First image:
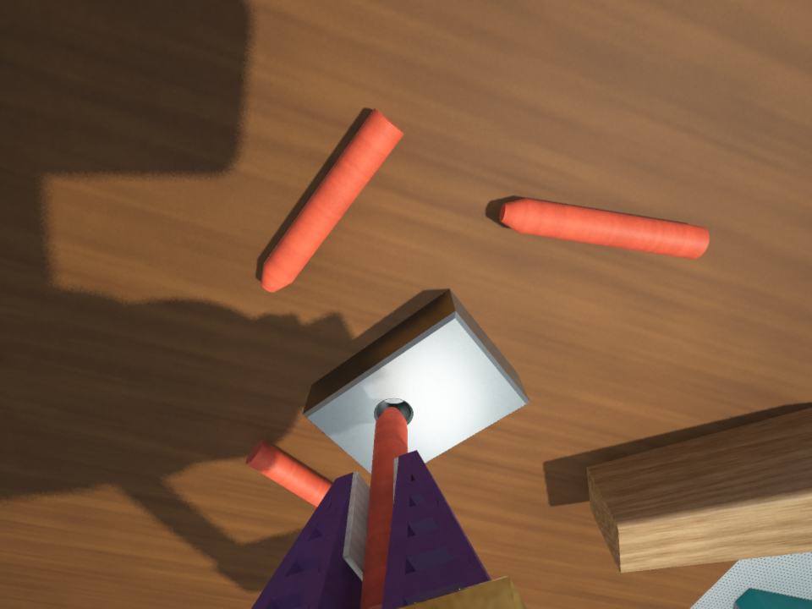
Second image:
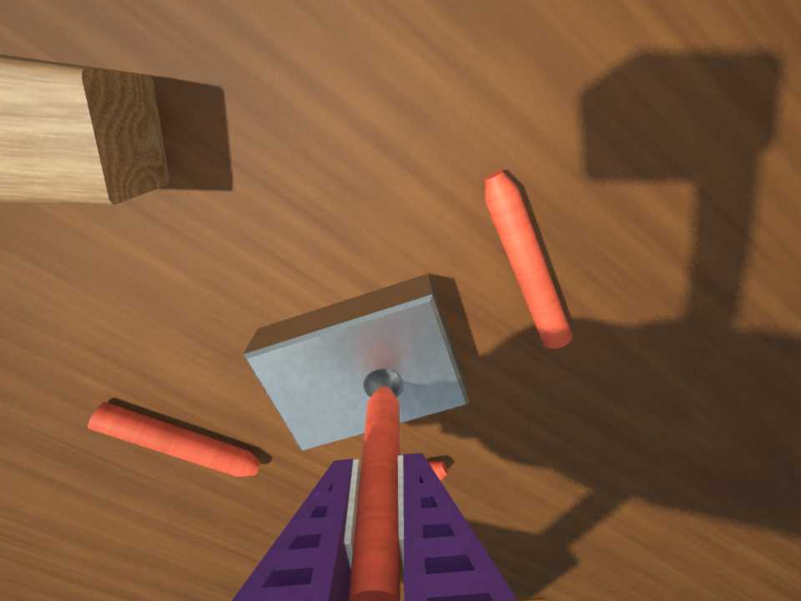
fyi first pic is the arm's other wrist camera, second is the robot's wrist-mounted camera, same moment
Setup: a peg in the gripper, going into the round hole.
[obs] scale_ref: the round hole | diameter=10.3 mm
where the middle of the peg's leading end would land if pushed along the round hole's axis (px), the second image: [384, 389]
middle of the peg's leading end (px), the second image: [383, 392]
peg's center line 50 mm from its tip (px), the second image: [375, 574]

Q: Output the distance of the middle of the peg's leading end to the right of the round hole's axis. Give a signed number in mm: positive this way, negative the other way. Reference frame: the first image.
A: -0.6
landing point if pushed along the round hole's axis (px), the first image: [391, 410]
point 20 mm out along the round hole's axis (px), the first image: [392, 467]
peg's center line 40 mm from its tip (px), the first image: [387, 539]

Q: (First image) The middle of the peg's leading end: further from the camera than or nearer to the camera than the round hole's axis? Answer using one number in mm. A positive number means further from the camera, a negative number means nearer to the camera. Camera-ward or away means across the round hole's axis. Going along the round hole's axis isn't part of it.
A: -1.4

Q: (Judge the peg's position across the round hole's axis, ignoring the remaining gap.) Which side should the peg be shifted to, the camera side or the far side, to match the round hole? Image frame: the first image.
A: The far side, 1.4 mm.
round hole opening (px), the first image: [393, 414]
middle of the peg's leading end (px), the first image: [391, 413]
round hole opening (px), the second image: [383, 385]
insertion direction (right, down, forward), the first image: [-0.03, -0.43, 0.90]

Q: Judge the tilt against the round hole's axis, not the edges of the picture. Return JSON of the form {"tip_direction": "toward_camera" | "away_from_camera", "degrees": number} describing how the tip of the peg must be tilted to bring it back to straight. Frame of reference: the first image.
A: {"tip_direction": "toward_camera", "degrees": 2}

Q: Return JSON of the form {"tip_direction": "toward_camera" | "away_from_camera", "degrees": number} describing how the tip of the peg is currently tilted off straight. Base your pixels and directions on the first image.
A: {"tip_direction": "away_from_camera", "degrees": 2}
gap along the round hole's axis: 1.4 mm
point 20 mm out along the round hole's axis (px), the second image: [381, 435]

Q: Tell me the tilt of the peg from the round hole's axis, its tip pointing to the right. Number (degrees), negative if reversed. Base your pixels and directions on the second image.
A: 0
